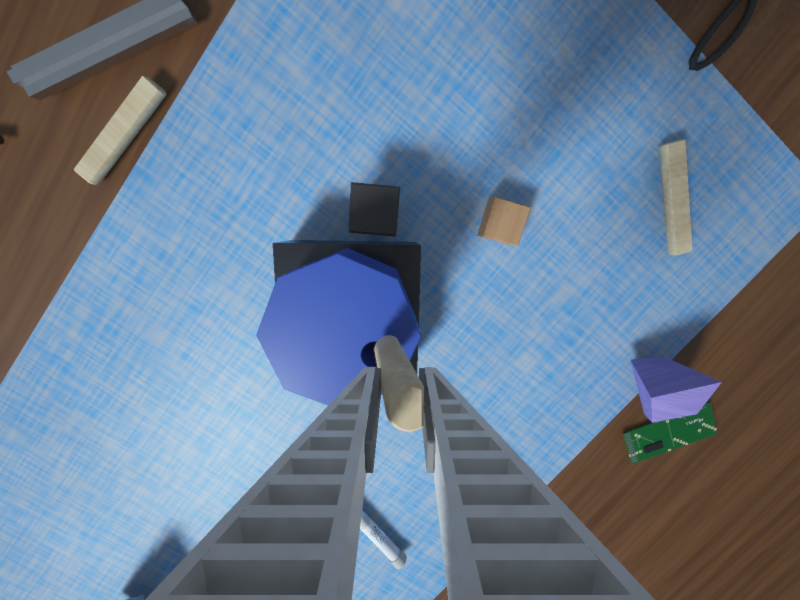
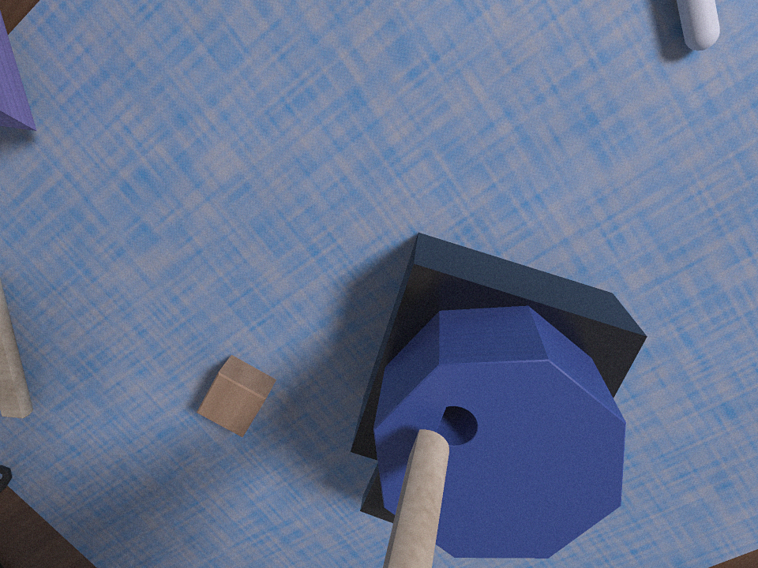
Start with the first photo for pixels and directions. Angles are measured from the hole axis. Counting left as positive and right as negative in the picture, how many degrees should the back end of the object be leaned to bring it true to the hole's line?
4°
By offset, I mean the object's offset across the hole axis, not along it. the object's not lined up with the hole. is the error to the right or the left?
to the right
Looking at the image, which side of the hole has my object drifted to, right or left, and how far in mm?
Right, 5.3 mm
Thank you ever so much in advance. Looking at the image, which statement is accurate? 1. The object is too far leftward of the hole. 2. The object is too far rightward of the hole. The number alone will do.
2
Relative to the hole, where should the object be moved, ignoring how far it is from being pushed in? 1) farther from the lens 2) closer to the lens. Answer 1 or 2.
1
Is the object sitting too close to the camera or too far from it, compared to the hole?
Too close
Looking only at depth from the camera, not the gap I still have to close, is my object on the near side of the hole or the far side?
It's on the near side.
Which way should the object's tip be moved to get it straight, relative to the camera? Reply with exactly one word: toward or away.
toward
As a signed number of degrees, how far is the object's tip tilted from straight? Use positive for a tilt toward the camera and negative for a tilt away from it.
-8°
